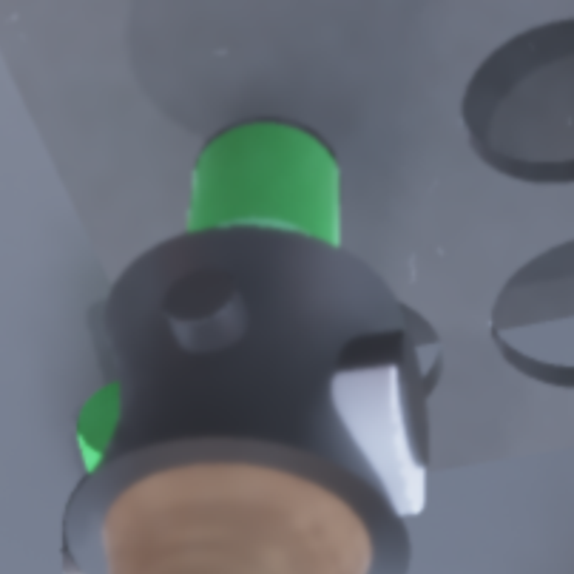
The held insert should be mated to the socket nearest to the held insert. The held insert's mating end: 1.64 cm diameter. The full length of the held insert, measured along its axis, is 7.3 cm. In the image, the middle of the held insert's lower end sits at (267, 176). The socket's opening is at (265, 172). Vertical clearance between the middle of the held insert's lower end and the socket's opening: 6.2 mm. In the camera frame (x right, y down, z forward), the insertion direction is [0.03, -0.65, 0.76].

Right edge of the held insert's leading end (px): (336, 177)
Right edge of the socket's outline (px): (337, 169)
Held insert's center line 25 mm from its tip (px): (253, 340)
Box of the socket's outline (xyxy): [195, 116, 336, 224]
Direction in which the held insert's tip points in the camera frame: [0.11, -0.66, 0.74]
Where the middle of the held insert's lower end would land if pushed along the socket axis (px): (265, 142)
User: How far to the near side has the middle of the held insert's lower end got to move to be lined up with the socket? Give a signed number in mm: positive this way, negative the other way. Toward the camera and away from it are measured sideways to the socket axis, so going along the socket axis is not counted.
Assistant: -5
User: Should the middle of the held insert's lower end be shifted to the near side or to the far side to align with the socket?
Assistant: Far side
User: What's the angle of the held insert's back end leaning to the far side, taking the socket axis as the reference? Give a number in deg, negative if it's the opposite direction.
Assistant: 1
